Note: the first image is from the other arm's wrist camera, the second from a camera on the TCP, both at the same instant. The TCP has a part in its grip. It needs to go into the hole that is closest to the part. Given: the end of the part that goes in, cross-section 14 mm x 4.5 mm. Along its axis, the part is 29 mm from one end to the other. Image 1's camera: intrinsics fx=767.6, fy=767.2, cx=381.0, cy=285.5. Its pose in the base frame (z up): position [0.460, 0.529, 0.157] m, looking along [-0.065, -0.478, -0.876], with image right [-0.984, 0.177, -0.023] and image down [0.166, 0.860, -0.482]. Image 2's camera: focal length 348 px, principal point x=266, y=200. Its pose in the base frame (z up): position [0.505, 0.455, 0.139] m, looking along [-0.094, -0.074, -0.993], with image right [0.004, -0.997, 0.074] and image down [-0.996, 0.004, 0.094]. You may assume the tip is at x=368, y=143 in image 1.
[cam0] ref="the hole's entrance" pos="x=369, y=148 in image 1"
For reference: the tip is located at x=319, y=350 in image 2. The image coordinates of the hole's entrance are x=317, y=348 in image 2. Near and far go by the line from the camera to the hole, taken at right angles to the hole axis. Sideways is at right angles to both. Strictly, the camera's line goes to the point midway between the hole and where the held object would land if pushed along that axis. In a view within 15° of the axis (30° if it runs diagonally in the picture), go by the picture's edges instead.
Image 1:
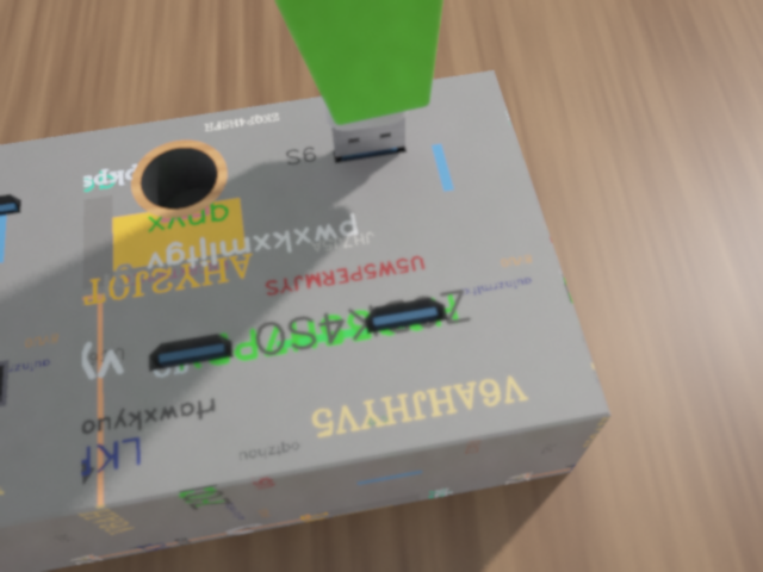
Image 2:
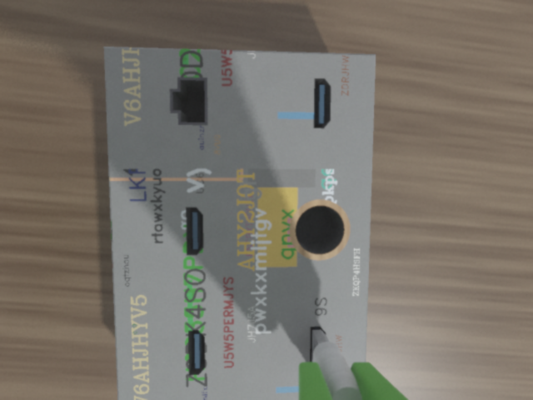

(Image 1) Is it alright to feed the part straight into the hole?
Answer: Yes. It's lined up and straight, so slide it straight in.
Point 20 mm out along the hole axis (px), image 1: x=364, y=76
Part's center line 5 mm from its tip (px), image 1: x=367, y=126
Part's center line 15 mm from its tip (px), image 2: x=331, y=379
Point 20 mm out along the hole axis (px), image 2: x=334, y=388
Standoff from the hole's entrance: 1.6 mm
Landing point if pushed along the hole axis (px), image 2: x=317, y=348
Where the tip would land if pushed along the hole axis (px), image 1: x=368, y=148
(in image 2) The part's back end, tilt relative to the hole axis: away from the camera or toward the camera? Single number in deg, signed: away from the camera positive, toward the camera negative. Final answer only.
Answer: 0
